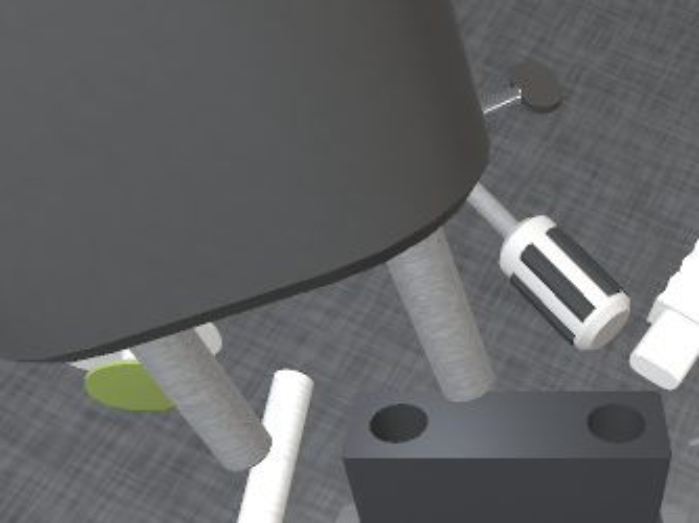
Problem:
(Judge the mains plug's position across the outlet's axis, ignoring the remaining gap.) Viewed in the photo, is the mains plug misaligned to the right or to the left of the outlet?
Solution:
Left
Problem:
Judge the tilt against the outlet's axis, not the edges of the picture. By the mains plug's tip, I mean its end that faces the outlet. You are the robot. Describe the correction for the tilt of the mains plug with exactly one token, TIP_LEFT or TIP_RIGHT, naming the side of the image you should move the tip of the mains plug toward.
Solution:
TIP_LEFT
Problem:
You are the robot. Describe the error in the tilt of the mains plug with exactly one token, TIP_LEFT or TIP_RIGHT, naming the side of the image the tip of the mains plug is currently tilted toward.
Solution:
TIP_RIGHT
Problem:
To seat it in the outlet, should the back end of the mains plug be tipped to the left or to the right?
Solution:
right
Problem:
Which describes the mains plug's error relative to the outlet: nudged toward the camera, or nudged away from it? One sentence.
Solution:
It's nudged toward the camera.
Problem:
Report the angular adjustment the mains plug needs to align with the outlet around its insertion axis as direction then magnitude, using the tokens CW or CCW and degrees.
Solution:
CW 10
